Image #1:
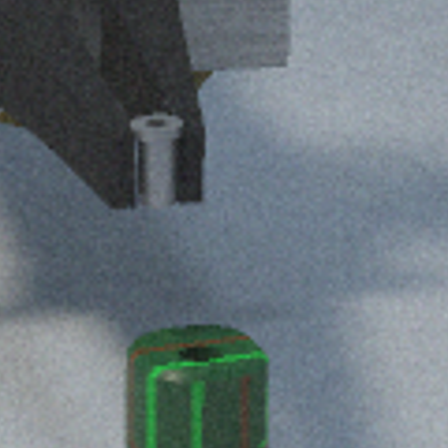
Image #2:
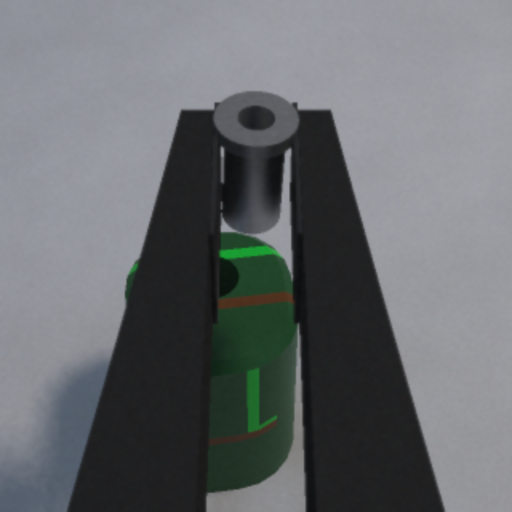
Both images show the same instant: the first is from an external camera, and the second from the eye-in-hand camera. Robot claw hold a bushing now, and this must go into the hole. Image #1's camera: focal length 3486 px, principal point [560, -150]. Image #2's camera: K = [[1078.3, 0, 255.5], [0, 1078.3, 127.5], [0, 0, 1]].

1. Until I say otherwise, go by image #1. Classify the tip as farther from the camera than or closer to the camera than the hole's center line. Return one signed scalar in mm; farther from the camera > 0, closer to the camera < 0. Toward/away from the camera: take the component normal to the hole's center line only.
10.6
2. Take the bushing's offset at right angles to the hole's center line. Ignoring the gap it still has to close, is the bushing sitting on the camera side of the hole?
No
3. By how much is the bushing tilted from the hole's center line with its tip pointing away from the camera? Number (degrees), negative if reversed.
2
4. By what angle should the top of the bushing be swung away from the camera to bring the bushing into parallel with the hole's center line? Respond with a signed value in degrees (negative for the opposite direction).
2
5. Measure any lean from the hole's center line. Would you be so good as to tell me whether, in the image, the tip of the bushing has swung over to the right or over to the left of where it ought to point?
It has swung 2° over to the right.
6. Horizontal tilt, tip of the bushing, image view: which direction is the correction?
Left
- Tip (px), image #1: [158, 201]
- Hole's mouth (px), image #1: [200, 353]
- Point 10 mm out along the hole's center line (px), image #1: [201, 305]
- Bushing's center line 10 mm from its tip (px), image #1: [157, 153]
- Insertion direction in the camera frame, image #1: [-0.03, 0.98, 0.22]
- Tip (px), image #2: [251, 212]
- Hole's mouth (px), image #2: [211, 276]
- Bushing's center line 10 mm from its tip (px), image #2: [254, 156]
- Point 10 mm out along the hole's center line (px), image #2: [209, 233]
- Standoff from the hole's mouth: 27.6 mm
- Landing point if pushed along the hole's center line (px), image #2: [251, 340]
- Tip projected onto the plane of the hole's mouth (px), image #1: [157, 334]
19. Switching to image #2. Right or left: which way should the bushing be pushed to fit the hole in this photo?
It should be pushed to the left.
